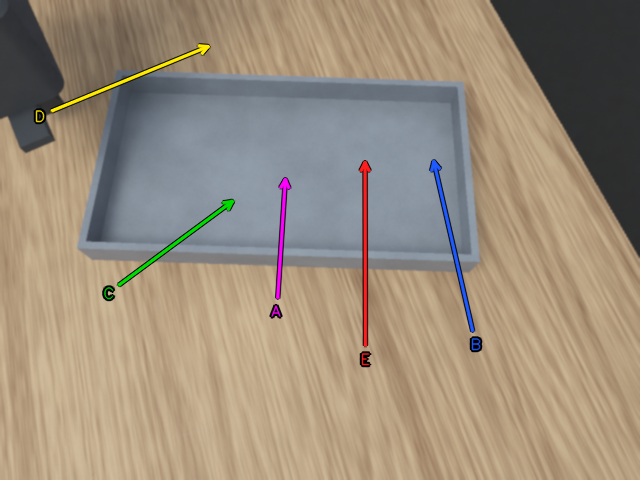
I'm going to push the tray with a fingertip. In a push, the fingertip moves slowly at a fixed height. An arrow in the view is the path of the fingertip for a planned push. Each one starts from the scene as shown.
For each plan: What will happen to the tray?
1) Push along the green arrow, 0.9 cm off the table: It slides, and turns clockwise by about 10° (seen from above).
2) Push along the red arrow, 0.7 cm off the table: It slides, and turns counterclockwise by about 30° (seen from above).
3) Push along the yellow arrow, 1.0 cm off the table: It slides, and turns clockwise by about 25° (seen from above).
